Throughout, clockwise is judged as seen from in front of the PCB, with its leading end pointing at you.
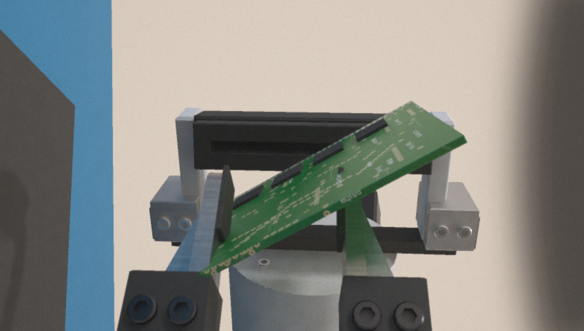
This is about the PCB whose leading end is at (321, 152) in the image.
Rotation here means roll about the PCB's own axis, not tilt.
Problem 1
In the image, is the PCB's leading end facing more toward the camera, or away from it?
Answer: Away
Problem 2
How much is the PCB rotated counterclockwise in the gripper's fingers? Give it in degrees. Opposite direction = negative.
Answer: -30
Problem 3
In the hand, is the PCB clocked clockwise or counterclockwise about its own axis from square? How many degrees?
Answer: Clockwise, 30°
